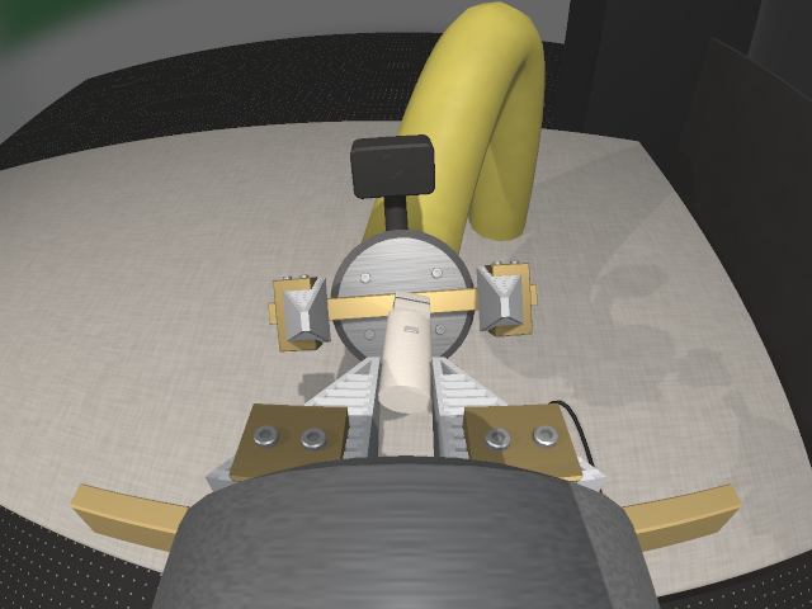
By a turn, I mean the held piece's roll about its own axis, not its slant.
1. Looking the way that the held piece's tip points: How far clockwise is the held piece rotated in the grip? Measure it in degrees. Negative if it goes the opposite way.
11

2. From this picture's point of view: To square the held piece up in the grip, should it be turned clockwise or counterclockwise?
Counterclockwise

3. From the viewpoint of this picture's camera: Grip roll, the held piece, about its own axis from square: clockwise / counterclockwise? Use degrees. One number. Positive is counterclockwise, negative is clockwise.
-11

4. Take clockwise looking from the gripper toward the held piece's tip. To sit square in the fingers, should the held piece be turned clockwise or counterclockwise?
Counterclockwise
